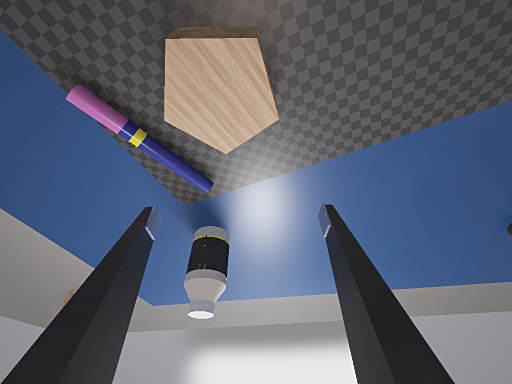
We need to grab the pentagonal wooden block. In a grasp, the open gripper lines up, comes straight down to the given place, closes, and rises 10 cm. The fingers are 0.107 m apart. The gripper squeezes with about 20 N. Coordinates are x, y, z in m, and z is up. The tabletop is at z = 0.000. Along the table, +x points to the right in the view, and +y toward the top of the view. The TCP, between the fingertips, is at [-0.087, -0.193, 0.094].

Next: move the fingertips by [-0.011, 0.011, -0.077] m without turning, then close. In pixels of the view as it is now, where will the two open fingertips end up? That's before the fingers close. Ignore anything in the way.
[169, 135] and [291, 134]

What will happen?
It slips out as the fingers close.

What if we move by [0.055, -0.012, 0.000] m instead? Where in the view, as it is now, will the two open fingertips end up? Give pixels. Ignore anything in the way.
[242, 221] and [393, 219]

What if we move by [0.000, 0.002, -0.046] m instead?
[176, 165] and [308, 164]
